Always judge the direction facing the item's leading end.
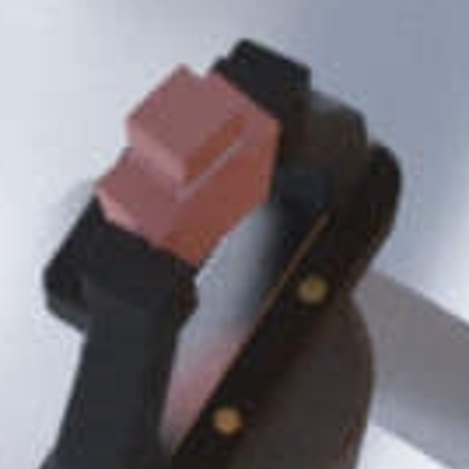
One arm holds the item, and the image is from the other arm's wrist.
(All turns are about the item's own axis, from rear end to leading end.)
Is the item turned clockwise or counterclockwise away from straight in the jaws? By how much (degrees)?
clockwise, 13°

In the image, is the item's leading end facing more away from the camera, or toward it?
toward
